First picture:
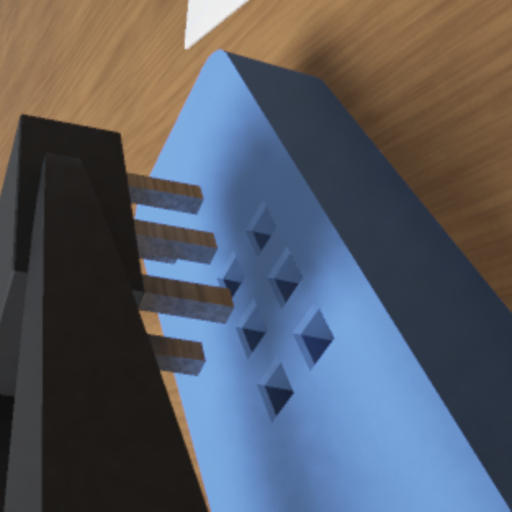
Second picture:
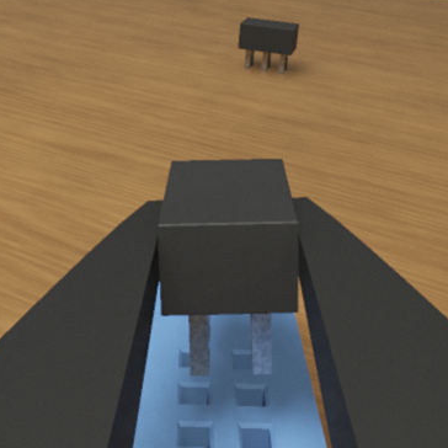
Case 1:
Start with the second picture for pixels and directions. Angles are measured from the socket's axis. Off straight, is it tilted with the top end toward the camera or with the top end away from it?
Top away
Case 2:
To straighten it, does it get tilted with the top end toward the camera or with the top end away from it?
Top toward
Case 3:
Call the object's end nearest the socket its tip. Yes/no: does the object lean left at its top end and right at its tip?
yes
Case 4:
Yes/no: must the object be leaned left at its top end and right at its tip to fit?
no
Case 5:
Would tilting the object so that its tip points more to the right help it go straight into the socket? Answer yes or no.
no
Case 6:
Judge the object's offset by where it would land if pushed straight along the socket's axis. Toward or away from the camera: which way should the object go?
Toward the camera
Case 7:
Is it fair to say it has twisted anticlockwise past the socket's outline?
No
